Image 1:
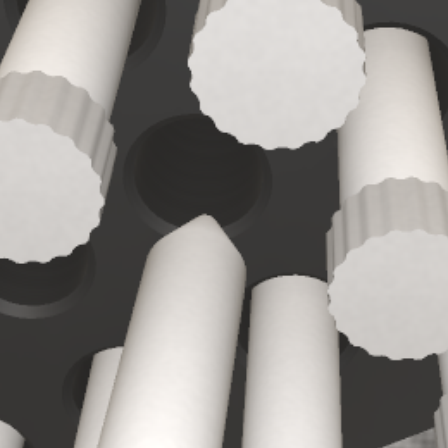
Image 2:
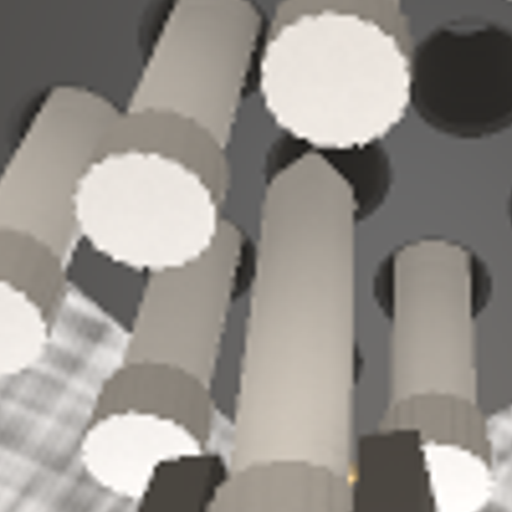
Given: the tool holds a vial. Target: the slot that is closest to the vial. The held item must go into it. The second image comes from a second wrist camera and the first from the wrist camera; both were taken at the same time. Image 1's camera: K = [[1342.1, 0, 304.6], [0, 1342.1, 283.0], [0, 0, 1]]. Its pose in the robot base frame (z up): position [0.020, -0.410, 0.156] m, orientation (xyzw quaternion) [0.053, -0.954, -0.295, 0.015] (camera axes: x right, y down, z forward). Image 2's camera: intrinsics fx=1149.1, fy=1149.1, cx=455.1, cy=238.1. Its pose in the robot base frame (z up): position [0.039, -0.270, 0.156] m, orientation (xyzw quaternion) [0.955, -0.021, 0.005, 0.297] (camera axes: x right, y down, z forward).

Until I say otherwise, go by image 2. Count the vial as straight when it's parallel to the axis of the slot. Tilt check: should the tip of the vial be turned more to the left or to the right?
right
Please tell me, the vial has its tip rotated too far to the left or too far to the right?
Too far to the left.
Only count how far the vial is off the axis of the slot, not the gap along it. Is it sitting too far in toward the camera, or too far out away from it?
Too far in toward the camera
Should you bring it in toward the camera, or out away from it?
Out away from it
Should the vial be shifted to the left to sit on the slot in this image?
No
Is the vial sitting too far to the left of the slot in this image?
Yes
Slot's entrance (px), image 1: [197, 180]
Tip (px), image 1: [205, 225]
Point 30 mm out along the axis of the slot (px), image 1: [172, 363]
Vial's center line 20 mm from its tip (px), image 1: [181, 343]
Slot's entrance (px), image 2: [328, 174]
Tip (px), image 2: [313, 161]
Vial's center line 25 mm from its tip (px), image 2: [303, 291]
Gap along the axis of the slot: 2.7 mm
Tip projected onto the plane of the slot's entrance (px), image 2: [315, 149]
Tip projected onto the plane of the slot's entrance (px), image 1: [207, 211]
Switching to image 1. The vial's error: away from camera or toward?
Away from the camera.
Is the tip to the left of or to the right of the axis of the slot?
Right
